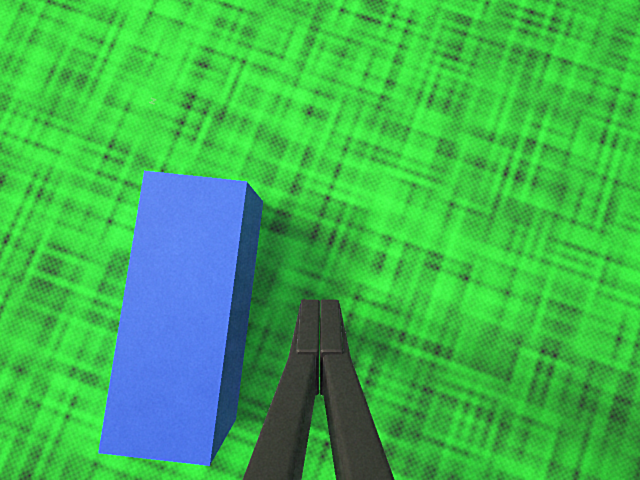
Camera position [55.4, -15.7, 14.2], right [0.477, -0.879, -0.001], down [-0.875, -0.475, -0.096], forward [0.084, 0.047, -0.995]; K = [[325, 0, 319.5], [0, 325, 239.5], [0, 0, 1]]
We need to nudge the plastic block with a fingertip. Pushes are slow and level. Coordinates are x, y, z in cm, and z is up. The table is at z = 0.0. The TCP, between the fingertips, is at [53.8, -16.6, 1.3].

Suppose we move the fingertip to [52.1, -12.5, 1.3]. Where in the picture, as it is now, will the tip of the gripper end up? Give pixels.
[209, 306]

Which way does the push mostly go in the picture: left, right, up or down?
left

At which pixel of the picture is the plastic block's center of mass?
[194, 306]

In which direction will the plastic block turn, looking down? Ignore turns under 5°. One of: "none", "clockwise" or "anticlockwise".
none

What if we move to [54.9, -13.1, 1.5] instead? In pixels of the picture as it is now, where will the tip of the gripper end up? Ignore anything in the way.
[256, 250]

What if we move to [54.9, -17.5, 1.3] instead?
[354, 306]

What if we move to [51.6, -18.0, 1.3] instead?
[326, 388]
